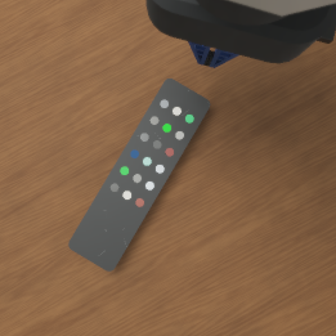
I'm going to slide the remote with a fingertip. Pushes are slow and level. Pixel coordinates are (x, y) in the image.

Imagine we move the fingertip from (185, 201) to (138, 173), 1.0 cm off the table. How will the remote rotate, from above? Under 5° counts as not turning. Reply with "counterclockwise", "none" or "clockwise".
none
